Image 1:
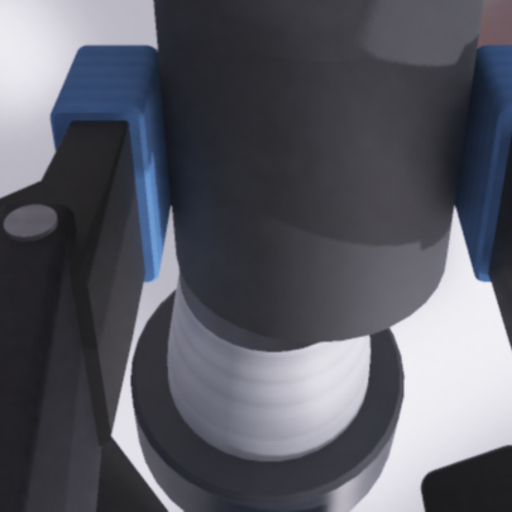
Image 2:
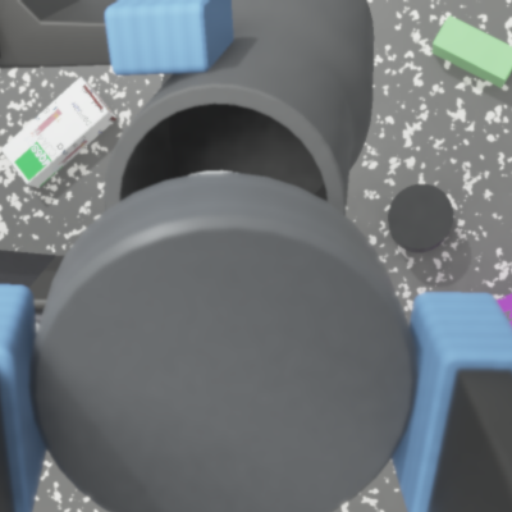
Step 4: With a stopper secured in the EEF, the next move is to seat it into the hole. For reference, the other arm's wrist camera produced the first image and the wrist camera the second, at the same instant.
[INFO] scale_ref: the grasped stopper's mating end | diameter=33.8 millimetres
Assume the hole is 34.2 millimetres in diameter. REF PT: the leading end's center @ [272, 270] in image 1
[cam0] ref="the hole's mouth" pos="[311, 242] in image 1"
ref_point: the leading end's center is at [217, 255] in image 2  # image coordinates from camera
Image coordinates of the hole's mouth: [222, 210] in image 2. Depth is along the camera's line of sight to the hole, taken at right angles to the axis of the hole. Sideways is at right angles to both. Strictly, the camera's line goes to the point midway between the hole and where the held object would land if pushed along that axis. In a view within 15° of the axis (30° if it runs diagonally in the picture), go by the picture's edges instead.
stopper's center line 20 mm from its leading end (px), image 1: [269, 343]
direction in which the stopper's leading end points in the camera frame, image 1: [0.04, -0.72, -0.70]
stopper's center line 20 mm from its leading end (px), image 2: [220, 315]
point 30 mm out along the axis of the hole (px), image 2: [189, 290]
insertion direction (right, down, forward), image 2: [0.14, -0.52, 0.84]
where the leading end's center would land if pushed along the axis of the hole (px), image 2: [222, 243]
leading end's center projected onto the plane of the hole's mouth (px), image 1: [272, 244]
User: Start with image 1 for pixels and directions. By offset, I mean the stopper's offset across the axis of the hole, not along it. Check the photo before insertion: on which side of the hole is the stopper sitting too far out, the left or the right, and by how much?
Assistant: The left, 6 mm
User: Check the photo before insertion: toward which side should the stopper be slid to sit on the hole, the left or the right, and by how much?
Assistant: The right, 6 mm
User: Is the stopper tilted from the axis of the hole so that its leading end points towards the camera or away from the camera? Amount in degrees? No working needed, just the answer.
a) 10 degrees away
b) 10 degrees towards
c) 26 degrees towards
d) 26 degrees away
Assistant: b
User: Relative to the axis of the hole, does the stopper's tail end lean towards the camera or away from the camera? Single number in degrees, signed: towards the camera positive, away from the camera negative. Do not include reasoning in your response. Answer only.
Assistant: -10
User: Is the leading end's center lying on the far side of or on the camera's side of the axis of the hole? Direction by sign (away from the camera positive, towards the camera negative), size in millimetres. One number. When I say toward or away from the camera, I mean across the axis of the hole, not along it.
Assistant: -1
